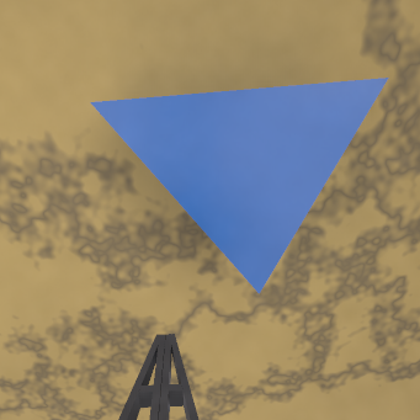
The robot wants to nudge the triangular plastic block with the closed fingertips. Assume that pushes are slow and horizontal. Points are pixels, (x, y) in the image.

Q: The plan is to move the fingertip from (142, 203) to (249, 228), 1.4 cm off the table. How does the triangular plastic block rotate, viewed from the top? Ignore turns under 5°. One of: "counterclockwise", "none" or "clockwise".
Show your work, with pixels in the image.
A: In the image, it goes mostly right.
The center of mass is at (235, 160).
The push's line passes below the center of mass.
Pushing right, below the center of mass, turns it counterclockwise.
Answer: counterclockwise
